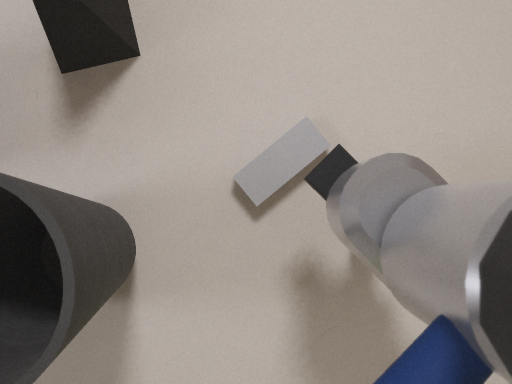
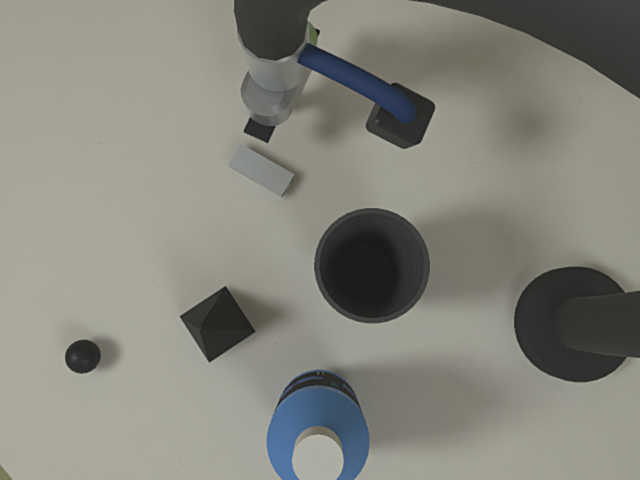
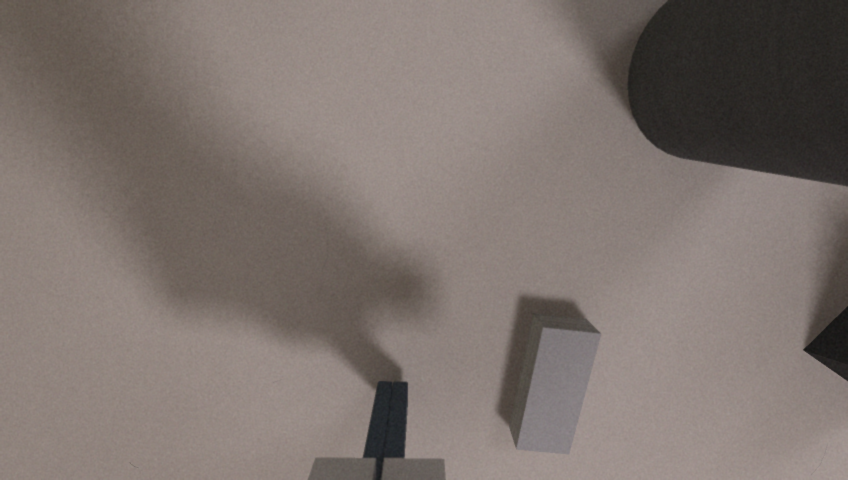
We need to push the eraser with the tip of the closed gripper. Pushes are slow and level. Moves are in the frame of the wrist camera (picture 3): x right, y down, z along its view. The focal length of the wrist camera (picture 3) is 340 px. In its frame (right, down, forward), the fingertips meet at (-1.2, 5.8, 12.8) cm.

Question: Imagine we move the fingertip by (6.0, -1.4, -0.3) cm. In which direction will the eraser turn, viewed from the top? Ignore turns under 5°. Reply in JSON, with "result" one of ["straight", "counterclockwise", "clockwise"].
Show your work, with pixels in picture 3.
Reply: The push goes from (392, 392) to (555, 358).
In picture 3, it goes mostly right.
The center of mass is at (551, 384).
The push's line passes above the center of mass.
Pushing right, above the center of mass, turns it clockwise.
Answer: {"result": "clockwise"}

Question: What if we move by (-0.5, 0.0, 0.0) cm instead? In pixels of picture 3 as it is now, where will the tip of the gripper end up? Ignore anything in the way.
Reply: (380, 392)
